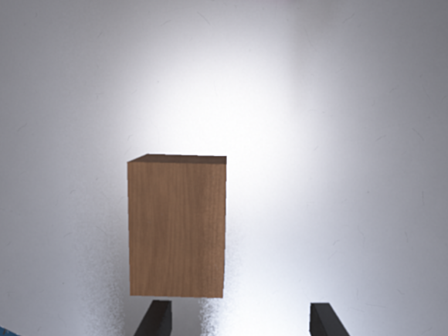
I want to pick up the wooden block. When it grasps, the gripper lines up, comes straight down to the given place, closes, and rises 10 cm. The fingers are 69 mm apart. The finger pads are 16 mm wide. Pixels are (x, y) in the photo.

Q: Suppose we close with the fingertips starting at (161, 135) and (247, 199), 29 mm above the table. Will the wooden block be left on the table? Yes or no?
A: Yes
